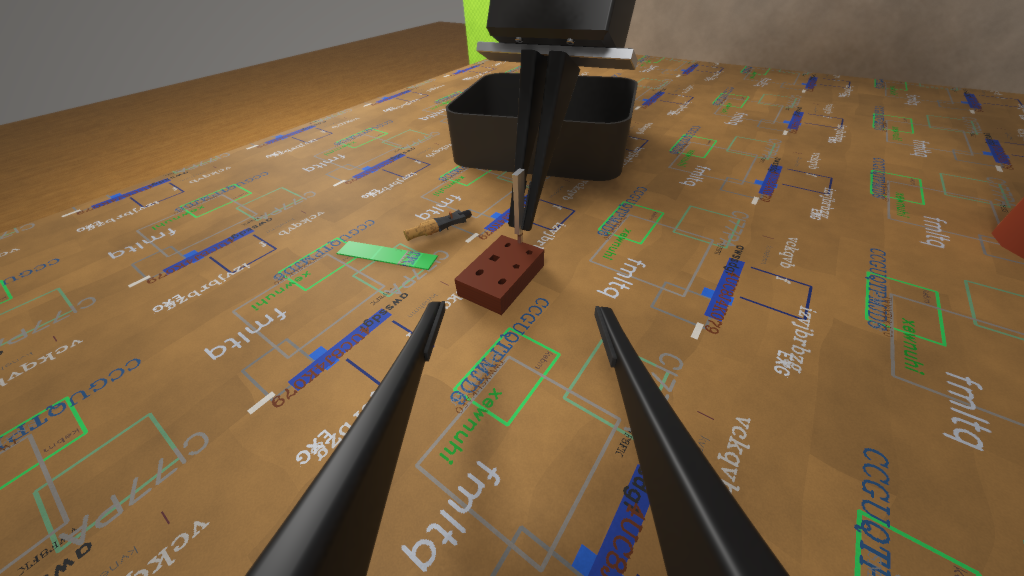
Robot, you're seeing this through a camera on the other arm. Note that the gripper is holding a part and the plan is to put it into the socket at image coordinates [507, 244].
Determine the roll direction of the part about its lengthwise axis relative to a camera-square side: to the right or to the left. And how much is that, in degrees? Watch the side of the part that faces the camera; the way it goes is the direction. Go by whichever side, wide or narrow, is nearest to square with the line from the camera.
Can't tell exactly from this view: probably between 70.0° left and 15.0° left. I'd look again from closer, or from another side.
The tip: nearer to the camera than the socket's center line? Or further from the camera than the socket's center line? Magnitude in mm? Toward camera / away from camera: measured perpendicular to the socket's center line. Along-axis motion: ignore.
further, 0.9 mm
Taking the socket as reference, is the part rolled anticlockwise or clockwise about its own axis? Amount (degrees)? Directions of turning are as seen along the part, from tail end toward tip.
Unclear from this view: probably between 3.0° clockwise and 53.0° anticlockwise. I'd look again from closer, or from another side.
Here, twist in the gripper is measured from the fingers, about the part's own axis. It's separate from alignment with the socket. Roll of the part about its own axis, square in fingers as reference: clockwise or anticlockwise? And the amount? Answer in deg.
Hard to tell from this view: probably between 45.0° clockwise and 11.0° anticlockwise. A closer look or another angle would help.
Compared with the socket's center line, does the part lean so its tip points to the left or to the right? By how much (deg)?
0.0°
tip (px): [520, 241]
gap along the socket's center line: 1.8 mm
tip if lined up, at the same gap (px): [507, 242]
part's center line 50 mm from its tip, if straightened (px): [518, 181]
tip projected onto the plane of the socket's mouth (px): [520, 243]
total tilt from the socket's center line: 2.2°
